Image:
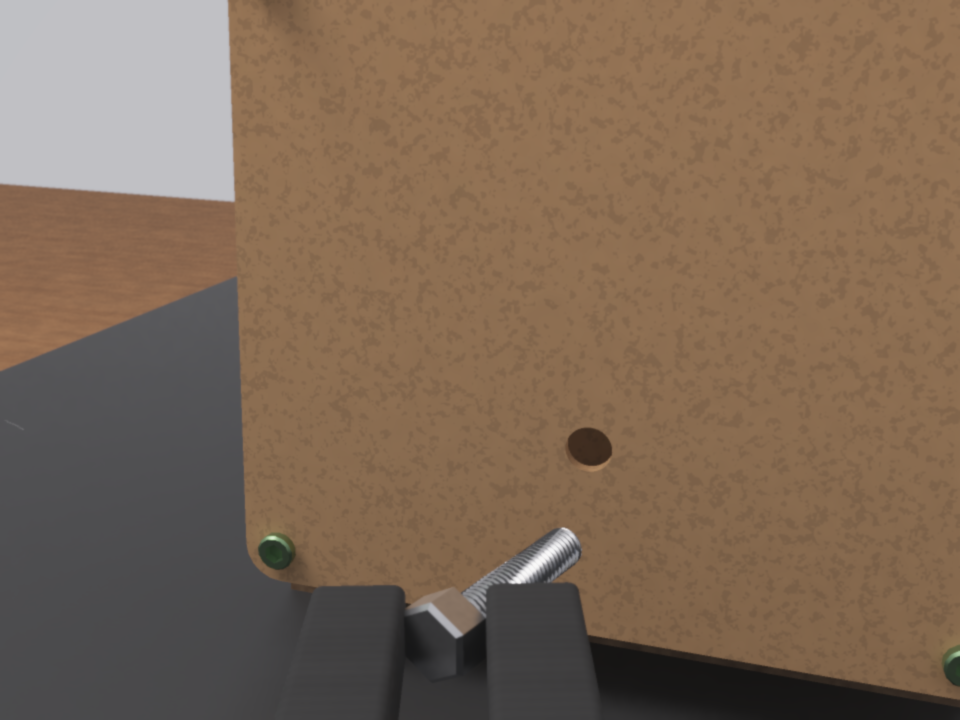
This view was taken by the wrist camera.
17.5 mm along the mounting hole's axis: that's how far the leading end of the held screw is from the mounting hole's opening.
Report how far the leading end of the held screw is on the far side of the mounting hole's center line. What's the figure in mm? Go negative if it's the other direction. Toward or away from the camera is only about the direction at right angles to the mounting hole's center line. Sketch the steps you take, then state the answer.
Tip at [565, 546], mounting hole at [588, 449]
Gap along the axis ≈ 17.5 mm
Pushed straight in, it lands at [586, 489]
Its miss has a component of 37.6 px further from the camera
Scale that way ≈ 6.68 px/mm
Offset = 37.6 / 6.68 = 5.6 mm
Answer: +5.6

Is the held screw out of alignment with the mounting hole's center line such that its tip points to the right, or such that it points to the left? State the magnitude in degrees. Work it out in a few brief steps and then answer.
Tip at [565, 546]
20 mm back along its center line: [469, 615]
If it were straight, that would be at [532, 634]
The difference has a component of 65.5 px to the left
At about 9.74 px/mm, that's 65.5 / 9.74 = 6.7 mm
Its back end leans asin(6.7 / 20) = 20° that way, so its tip points to the right
Answer: 20° right

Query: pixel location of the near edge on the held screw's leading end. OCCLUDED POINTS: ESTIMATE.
[570, 529]

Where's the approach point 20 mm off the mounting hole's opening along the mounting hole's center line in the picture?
[564, 510]

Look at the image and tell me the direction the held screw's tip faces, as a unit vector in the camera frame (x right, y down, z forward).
[0.57, -0.21, 0.80]

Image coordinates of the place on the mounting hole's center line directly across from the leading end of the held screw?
[567, 501]

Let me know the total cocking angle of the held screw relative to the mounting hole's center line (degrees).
20
